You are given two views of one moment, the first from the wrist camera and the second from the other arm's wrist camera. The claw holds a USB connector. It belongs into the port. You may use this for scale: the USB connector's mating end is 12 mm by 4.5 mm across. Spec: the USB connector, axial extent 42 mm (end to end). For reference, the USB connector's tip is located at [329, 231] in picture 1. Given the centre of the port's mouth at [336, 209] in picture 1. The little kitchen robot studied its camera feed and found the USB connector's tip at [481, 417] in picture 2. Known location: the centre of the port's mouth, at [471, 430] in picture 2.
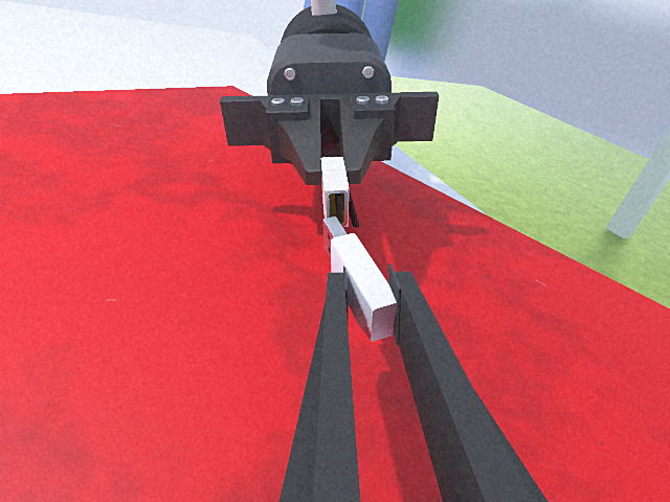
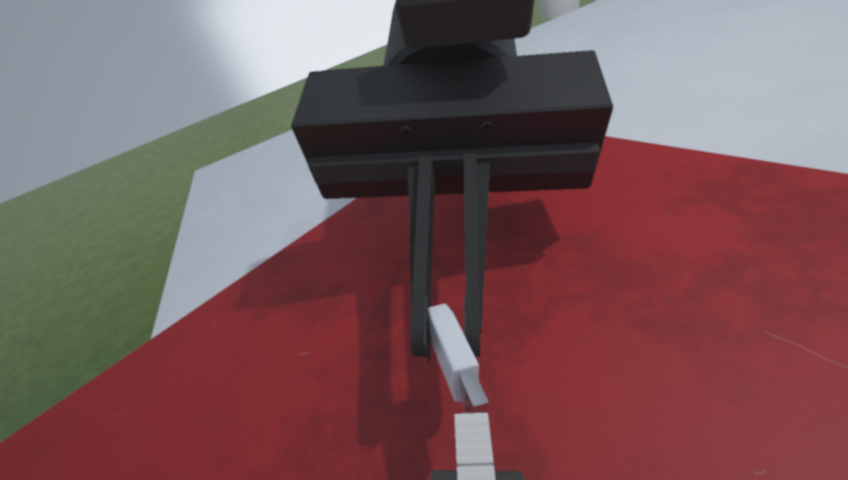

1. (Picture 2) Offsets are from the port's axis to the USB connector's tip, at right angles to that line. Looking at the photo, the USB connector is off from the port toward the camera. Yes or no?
No
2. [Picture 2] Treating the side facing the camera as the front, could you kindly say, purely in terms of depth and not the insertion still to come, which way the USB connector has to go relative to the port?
Toward the front
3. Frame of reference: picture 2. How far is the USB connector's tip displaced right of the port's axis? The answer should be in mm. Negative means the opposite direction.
2.9
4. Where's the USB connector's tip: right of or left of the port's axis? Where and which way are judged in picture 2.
right
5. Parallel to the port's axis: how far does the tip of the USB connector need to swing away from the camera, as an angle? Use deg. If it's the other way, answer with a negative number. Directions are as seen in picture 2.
0
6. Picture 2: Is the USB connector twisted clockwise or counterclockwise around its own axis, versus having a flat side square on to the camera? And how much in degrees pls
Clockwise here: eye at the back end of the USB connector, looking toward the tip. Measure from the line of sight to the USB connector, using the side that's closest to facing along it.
14° counterclockwise
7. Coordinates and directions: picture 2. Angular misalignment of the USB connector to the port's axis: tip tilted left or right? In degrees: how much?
16° right
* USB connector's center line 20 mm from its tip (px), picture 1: [352, 269]
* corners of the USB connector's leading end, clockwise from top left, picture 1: [322, 218], [335, 215], [336, 244], [323, 247]
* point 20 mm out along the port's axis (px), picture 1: [341, 245]
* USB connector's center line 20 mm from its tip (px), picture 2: [458, 364]
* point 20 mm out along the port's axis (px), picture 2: [466, 369]
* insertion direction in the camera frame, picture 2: [-0.02, 0.55, -0.83]
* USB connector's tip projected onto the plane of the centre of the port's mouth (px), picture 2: [483, 440]
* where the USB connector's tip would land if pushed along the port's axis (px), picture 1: [328, 220]
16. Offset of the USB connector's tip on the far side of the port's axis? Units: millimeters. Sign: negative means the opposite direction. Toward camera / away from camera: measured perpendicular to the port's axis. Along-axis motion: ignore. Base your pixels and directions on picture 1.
4.0
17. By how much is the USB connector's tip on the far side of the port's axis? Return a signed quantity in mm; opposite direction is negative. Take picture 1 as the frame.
4.0
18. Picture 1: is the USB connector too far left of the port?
yes
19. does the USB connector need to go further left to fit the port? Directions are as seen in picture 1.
no
